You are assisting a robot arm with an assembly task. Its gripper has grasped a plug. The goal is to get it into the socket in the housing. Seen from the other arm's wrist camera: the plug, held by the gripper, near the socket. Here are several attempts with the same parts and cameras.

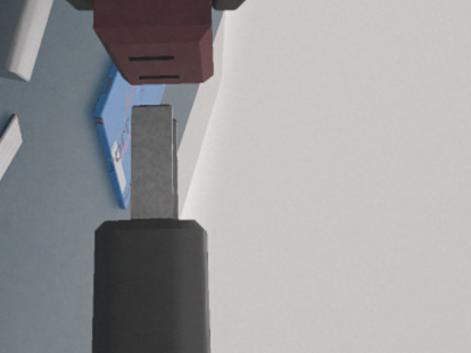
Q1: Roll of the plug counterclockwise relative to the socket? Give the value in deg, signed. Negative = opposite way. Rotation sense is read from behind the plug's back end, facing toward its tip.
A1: 0
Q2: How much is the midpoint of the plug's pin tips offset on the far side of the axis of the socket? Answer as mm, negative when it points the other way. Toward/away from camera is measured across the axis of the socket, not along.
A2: 0
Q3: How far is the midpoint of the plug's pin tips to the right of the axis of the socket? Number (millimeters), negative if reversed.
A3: 0
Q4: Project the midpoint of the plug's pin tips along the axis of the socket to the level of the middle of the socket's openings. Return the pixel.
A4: [155, 68]

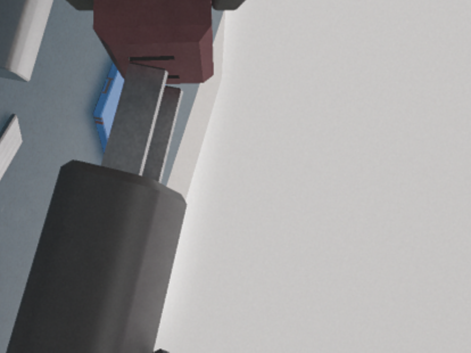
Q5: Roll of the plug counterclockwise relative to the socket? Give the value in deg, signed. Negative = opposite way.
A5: +8
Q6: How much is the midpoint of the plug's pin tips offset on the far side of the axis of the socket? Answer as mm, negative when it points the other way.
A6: 0
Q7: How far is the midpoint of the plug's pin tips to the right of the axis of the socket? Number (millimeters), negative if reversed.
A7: 0
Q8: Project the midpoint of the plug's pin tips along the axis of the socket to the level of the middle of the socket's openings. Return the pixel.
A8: [157, 68]

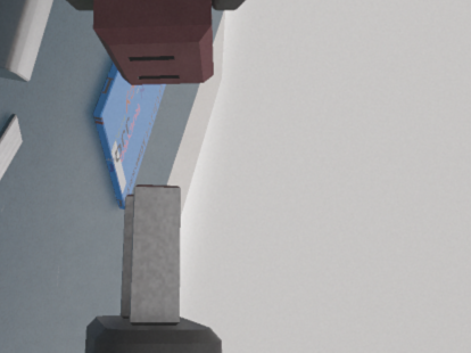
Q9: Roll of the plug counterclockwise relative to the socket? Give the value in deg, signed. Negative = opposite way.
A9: -13
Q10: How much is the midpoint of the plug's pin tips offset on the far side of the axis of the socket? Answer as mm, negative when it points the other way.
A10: -9
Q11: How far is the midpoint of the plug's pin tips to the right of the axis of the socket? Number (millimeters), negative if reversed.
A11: -1
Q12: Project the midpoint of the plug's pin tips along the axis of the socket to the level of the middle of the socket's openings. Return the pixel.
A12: [150, 53]

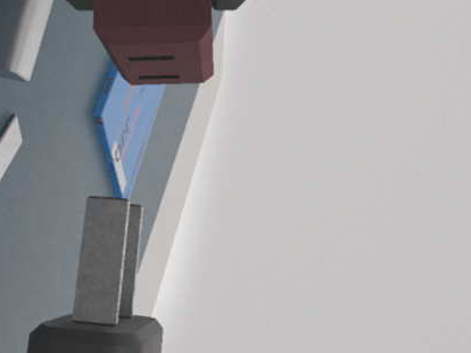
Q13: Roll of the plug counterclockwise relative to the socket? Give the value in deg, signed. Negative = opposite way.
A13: +3
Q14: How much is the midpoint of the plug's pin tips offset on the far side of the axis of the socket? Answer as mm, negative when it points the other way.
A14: 0
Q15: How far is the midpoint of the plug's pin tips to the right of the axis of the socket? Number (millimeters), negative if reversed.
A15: -6
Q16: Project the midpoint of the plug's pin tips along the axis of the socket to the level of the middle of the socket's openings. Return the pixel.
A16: [118, 68]

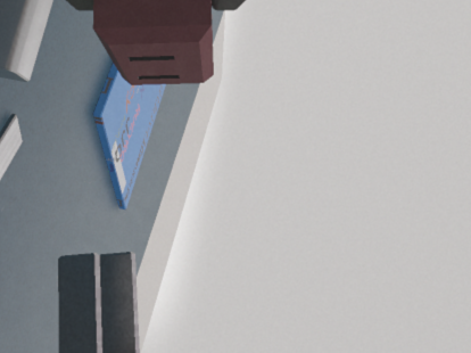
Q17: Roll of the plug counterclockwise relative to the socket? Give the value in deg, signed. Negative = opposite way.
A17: +18
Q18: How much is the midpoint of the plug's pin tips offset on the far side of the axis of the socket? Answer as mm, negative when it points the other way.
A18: +5
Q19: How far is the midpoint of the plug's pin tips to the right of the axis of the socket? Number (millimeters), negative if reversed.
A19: -9
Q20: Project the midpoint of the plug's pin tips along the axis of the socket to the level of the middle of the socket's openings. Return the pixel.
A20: [102, 74]

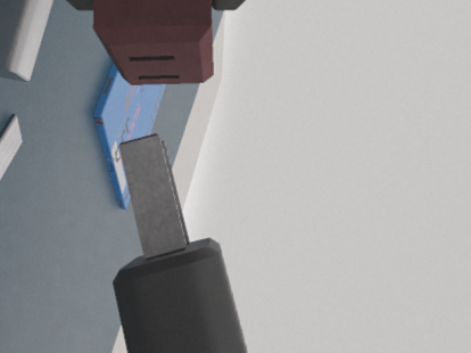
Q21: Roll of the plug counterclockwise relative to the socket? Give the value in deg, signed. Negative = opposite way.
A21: 0
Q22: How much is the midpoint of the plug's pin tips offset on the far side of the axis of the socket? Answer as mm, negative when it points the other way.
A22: -1
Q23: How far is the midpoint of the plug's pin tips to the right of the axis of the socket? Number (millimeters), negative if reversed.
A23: -2
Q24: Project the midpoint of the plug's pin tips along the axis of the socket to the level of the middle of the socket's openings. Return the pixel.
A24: [143, 67]

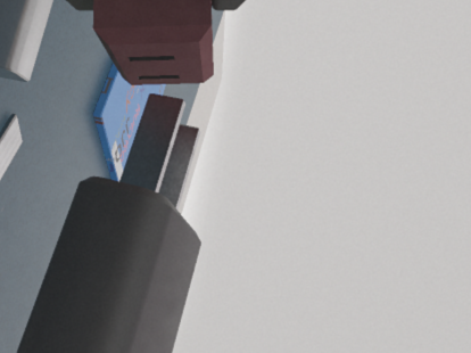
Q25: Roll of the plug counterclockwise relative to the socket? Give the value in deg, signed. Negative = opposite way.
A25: +12
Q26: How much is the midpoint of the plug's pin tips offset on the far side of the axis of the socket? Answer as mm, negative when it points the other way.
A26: +7
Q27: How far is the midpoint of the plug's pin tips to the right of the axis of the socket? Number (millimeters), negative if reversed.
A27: +4
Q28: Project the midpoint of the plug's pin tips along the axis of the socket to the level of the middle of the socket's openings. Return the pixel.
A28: [176, 78]

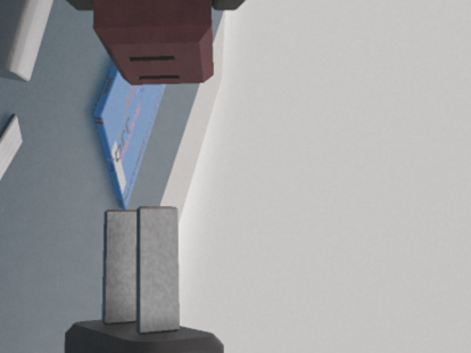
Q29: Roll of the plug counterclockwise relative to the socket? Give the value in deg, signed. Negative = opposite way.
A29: -32
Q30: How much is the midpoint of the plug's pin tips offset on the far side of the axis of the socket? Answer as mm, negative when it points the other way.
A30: +1
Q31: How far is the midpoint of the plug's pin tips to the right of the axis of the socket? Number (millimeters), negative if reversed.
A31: -3
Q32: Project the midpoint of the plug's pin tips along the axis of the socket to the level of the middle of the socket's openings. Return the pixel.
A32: [140, 69]
